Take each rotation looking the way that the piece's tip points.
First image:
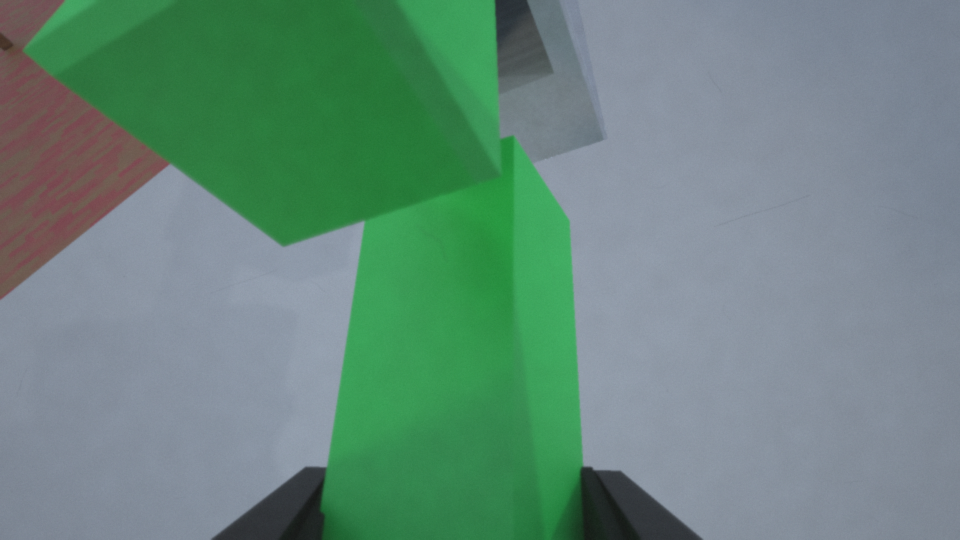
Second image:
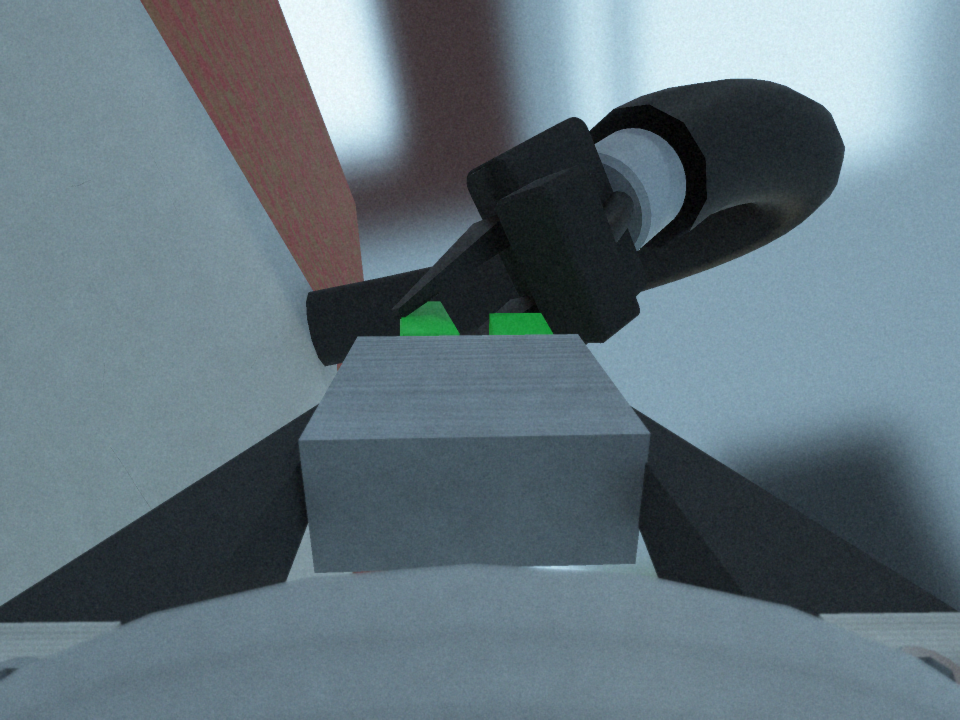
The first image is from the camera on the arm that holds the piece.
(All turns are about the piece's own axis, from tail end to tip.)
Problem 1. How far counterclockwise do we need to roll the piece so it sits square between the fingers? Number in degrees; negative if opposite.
-28.9
